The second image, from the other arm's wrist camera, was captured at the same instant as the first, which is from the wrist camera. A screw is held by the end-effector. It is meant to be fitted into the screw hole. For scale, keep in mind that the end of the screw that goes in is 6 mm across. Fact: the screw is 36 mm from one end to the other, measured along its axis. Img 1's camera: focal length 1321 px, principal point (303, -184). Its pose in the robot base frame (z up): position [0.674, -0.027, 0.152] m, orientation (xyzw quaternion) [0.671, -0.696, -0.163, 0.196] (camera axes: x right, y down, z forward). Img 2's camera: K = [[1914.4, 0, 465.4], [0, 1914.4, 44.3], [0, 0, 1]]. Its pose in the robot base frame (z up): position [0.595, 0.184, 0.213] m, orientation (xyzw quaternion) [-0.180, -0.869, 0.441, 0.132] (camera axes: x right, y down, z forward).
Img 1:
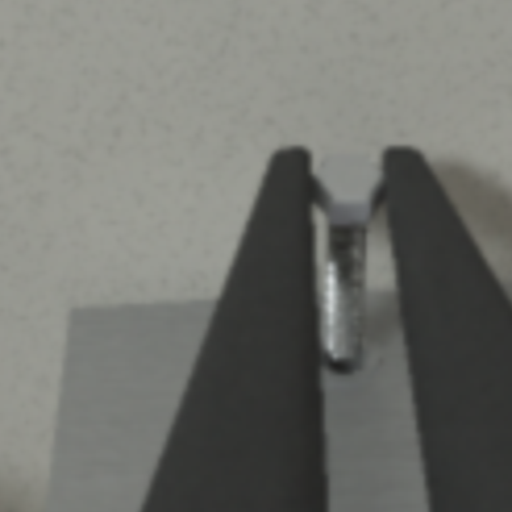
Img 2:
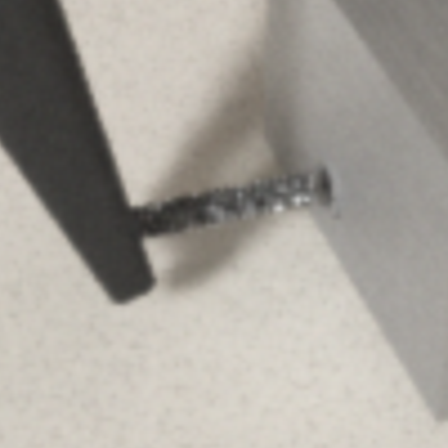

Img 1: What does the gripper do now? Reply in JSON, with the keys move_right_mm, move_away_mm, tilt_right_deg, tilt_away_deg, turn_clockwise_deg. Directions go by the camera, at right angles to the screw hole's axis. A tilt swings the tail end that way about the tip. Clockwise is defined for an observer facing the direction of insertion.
{"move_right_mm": 0.0, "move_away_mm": 0.1, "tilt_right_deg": -2, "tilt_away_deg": 1, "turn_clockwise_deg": 0}
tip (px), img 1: (343, 342)
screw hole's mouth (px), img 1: (343, 352)
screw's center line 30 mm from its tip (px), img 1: (348, 204)
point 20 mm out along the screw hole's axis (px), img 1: (342, 261)
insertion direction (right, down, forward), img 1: [0.02, 0.87, 0.49]
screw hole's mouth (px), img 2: (322, 185)
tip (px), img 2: (309, 188)
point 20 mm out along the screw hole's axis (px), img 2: (205, 213)
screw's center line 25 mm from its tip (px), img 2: (158, 218)
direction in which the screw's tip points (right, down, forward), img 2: [0.91, -0.17, 0.38]
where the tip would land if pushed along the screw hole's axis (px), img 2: (322, 184)
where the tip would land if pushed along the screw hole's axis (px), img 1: (343, 352)
